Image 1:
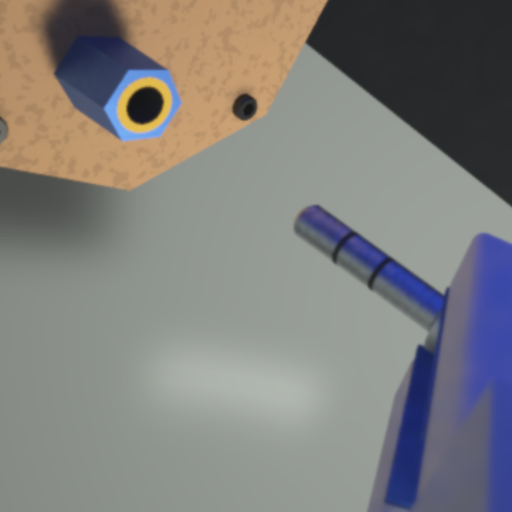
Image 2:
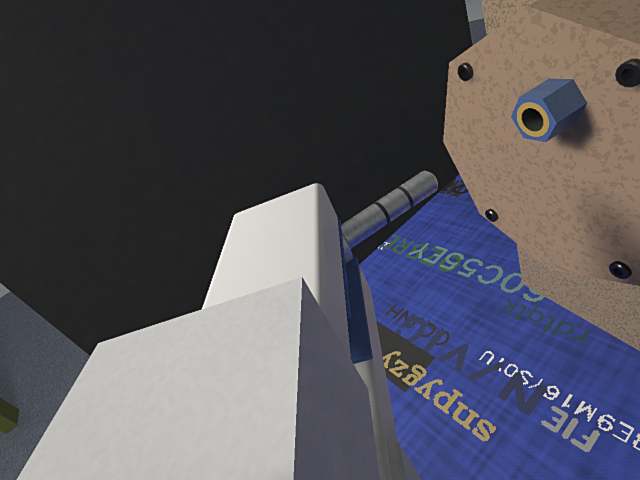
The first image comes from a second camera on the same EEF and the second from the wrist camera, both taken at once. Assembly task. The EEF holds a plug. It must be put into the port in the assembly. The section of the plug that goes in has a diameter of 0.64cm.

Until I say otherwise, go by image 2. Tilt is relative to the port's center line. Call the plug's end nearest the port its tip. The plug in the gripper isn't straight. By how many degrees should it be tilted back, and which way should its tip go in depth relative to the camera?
2°, tip toward the camera
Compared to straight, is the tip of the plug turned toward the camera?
No
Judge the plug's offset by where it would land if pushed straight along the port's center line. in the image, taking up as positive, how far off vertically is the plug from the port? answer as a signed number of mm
+1 mm
